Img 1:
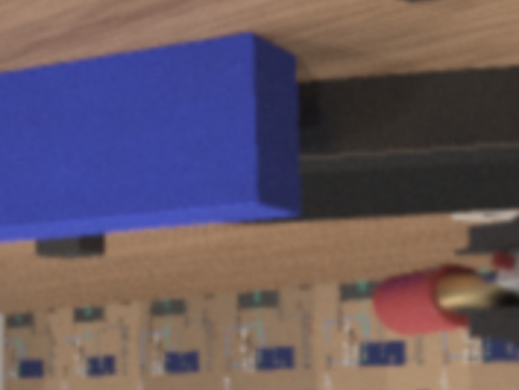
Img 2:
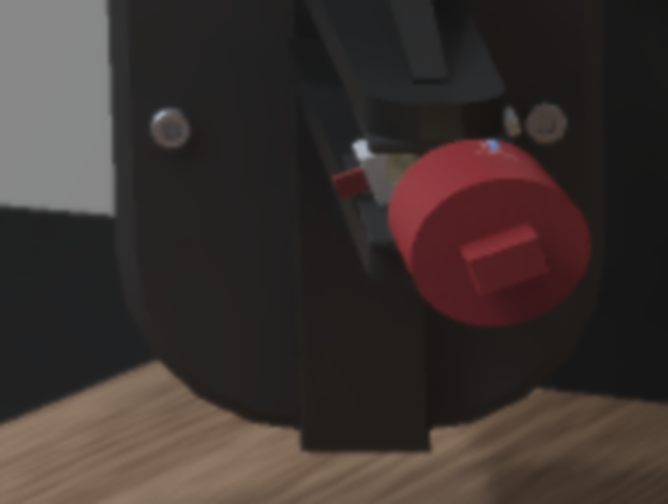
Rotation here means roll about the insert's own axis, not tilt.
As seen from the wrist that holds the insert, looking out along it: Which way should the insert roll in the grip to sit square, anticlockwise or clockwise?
Anticlockwise

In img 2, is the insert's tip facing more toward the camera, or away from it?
Toward
